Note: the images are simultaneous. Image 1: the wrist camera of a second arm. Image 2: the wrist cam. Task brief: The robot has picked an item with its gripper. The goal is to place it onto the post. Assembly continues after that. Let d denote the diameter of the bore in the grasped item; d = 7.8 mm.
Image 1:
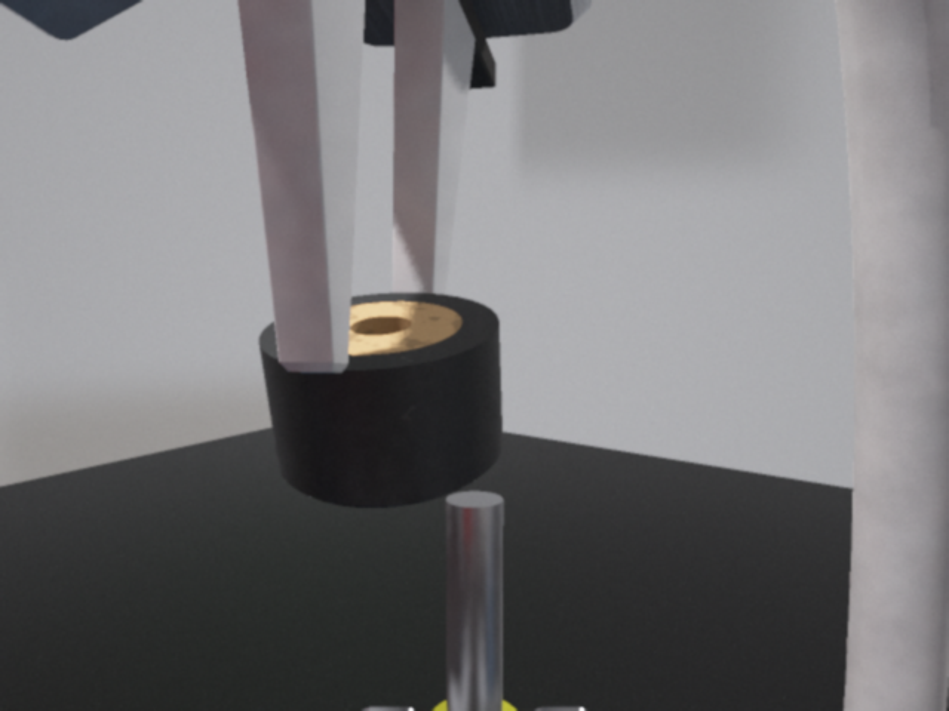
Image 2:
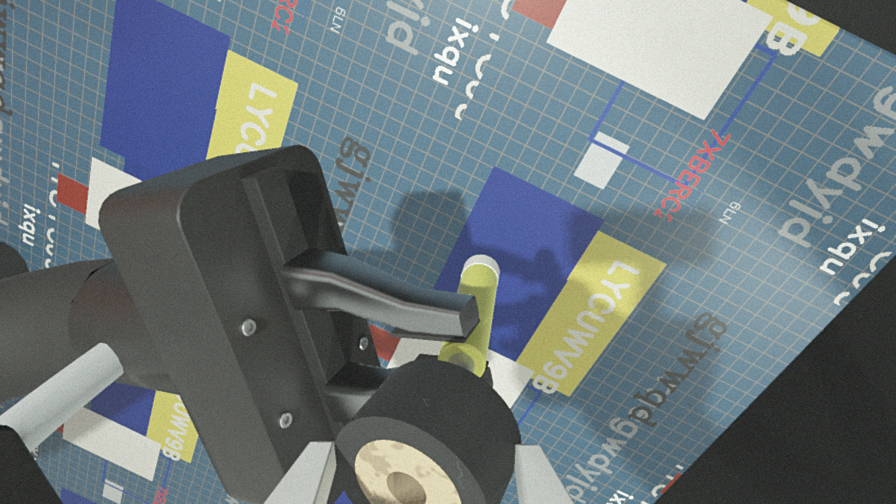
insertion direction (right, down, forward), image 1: [0.00, 1.00, 0.09]
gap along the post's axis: 6 mm
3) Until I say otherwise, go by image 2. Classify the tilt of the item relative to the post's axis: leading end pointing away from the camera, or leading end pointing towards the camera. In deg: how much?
towards, 4°
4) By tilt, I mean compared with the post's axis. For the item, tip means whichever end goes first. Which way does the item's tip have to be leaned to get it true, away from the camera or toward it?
Away
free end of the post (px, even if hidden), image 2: [443, 446]
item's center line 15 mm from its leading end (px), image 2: [414, 476]
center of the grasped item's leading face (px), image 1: [392, 450]
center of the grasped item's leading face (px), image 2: [449, 421]
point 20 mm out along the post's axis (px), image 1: [474, 347]
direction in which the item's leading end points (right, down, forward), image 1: [0.04, 0.93, 0.36]
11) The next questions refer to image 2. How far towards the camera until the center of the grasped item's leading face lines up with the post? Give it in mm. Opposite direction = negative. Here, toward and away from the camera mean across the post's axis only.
-12
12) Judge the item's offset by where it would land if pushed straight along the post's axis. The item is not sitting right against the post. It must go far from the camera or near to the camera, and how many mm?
Far from the camera, by 12 mm.
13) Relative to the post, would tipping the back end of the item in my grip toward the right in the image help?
Yes
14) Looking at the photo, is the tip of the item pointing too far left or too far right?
It's pointing too far right.
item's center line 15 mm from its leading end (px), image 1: [382, 347]
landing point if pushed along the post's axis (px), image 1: [392, 489]
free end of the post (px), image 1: [474, 499]
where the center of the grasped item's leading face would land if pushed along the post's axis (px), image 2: [453, 403]
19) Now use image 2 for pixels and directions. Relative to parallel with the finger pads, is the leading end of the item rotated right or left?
right
